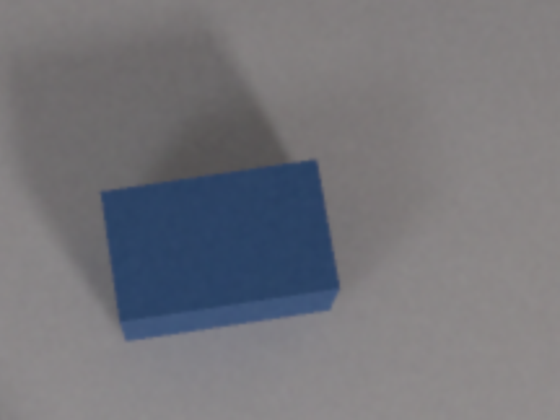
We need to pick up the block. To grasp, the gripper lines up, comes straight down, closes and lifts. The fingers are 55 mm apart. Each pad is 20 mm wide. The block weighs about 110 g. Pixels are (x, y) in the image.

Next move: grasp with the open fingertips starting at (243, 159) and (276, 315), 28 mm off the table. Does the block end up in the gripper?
Yes
